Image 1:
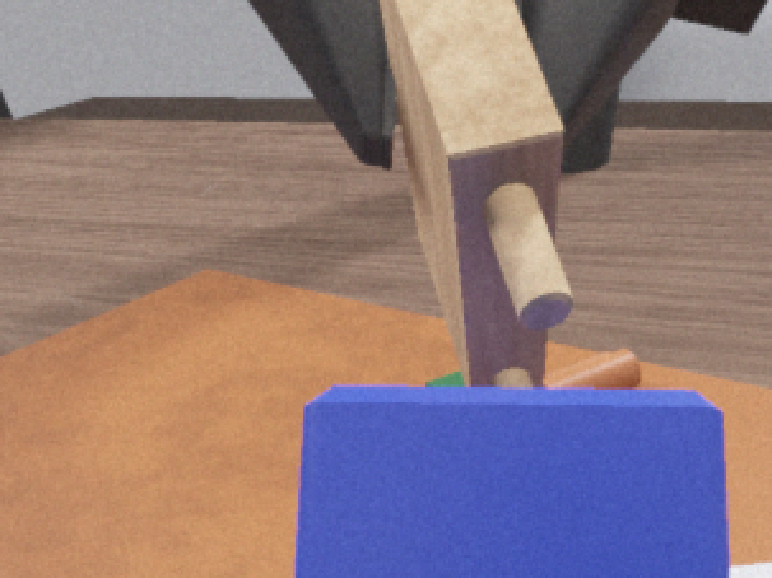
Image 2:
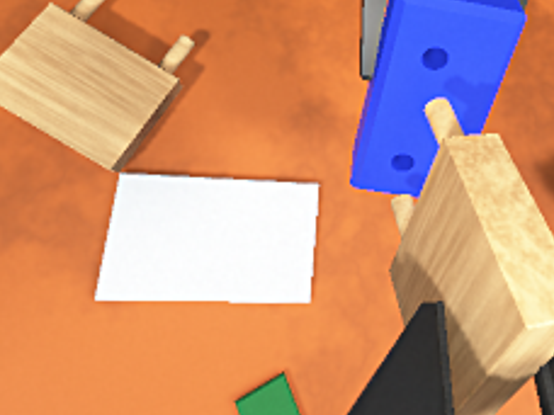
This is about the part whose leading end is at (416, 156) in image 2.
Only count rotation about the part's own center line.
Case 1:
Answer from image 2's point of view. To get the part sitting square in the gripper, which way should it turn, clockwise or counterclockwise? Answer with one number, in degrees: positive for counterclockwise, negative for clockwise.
12
